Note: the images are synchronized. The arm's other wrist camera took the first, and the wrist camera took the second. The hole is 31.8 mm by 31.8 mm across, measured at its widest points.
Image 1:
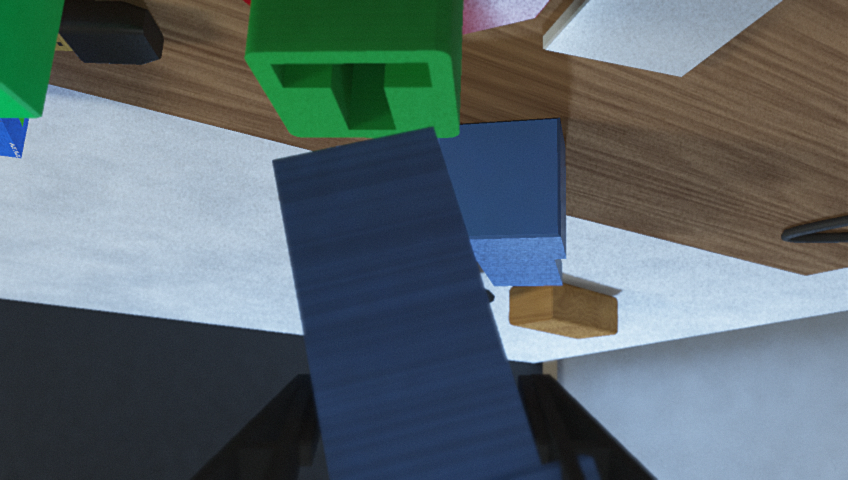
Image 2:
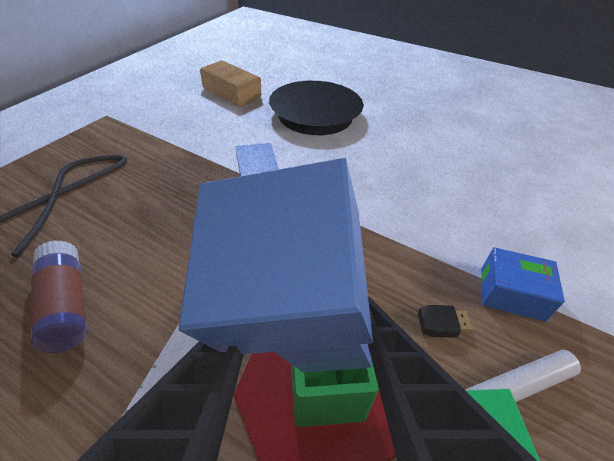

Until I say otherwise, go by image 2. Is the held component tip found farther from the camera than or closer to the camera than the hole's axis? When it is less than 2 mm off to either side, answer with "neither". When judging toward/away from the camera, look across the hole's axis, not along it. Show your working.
Image 2: tip at [334, 335], hole at [333, 354]
Image 1: tip at [360, 186], hole at [361, 99]
Let g be the gap along the axis, d the offset away from image 2's camera, and s the offset to the right in image 2
s ≈ -0.9 mm
In image 2 it looks 8.3 mm out along the axis: 0.46 g + 0.89 d = 8.3
In image 1 it looks 17.9 mm out along the axis: 0.9 g + 0.44 d - 0.05 s = 17.9
Solving: g = 20.4 mm, d = -1.2 mm
Final answer: neither
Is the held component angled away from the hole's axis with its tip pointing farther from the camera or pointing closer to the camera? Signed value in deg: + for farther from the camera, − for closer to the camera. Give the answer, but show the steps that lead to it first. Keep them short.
Tip at [334, 335]
50 mm back along its center line: [310, 300]
If it were straight, that would be at [346, 269]
The difference has a component of 31.9 px closer to the camera
At about 2.17 px/mm, that's 31.9 / 2.17 = 14.7 mm
Its back end leans asin(14.7 / 50) = 17° that way, so its tip points farther from the camera
Final answer: 17
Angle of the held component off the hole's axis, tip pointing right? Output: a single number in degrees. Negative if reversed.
13
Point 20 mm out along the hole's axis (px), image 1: [355, 186]
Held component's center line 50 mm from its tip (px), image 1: [416, 413]
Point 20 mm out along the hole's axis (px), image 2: [337, 334]
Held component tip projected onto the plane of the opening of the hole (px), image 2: [331, 355]
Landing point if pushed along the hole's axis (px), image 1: [366, 97]
